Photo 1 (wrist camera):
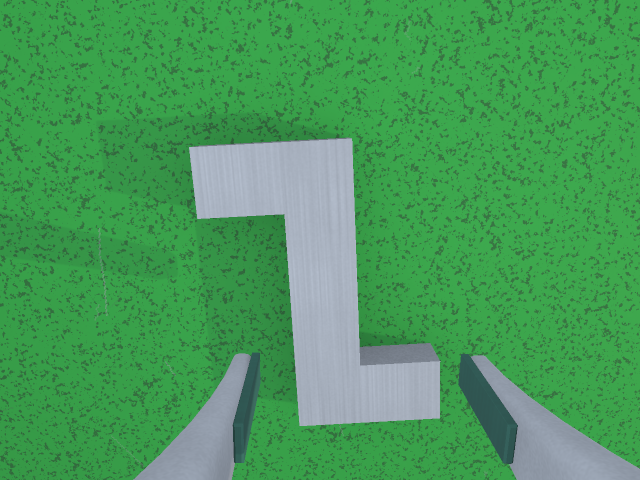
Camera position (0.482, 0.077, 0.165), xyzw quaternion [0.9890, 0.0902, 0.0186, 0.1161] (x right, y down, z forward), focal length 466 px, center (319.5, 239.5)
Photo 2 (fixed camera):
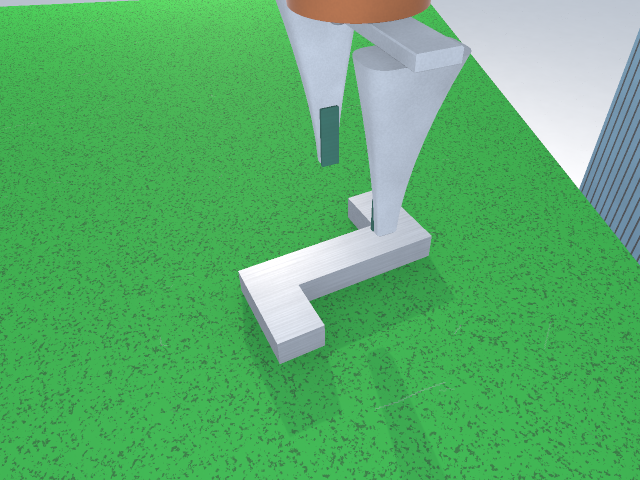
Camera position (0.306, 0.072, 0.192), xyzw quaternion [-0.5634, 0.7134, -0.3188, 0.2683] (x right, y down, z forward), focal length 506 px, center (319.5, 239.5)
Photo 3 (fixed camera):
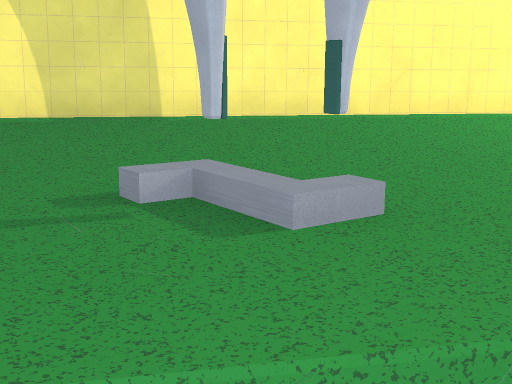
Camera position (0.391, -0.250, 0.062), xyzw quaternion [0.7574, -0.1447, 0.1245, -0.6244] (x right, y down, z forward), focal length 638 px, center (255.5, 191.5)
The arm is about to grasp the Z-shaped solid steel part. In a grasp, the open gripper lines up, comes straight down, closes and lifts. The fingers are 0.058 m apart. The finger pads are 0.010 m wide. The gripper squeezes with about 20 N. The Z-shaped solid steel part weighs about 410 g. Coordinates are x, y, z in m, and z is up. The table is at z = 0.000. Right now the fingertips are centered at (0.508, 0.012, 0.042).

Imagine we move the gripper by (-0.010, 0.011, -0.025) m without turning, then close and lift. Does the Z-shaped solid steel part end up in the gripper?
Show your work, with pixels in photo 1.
Open fingertips: (245, 296) and (417, 298)
Their height above the table: 0.017 m
Way in: clear.
Between the pads: nothing. They close 0.003 m short of it.
Answer: No.

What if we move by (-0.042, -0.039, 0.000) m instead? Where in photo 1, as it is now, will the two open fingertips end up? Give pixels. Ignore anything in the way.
(103, 459) and (294, 460)

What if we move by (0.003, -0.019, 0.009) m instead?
(256, 445) and (461, 446)
